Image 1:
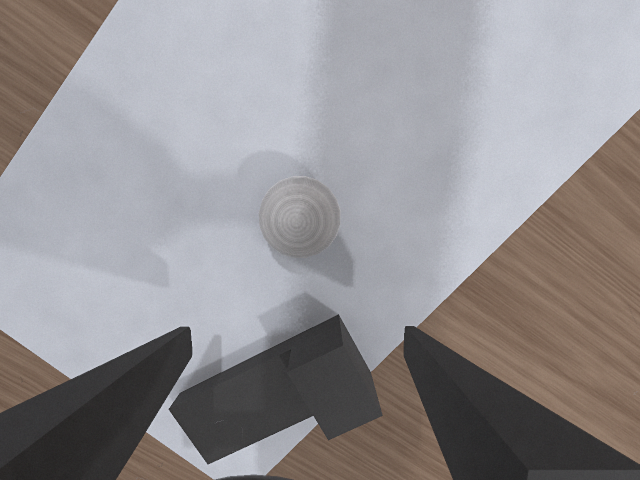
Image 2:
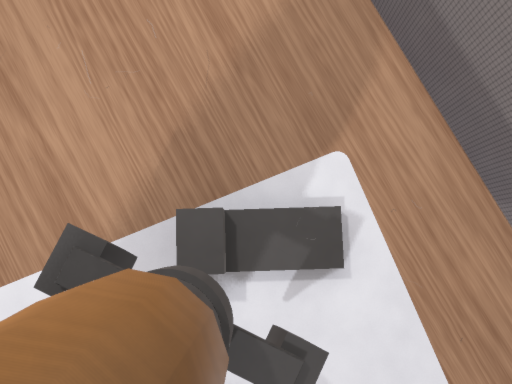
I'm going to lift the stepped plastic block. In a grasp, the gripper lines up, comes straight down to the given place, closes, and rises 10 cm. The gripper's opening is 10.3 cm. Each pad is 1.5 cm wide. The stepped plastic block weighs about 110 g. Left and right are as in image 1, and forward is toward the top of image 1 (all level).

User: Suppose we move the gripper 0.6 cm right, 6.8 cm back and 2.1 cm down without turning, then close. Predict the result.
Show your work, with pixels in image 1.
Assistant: Open fingertips: (226, 426) and (397, 426)
Their height above the table: 2.4 cm
Way in: clear.
The fingers overlap it by 1.3 cm from their tips.
They only catch its edge, so the first finger pushes it aside.
Answer: A finger catches its edge, and pushes it aside.

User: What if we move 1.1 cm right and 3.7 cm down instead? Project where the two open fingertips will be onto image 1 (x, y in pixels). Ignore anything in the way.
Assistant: (237, 309) and (404, 308)
